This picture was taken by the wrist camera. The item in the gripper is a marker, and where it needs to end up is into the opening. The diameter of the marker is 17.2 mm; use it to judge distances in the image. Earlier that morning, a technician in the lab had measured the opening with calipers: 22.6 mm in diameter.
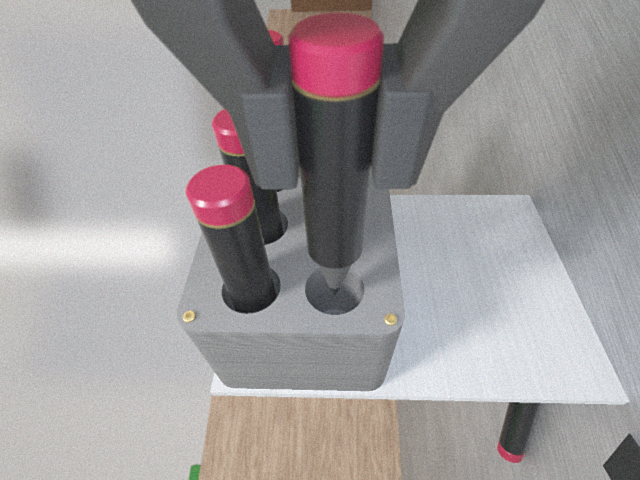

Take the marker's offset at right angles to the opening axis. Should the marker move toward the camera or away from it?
away
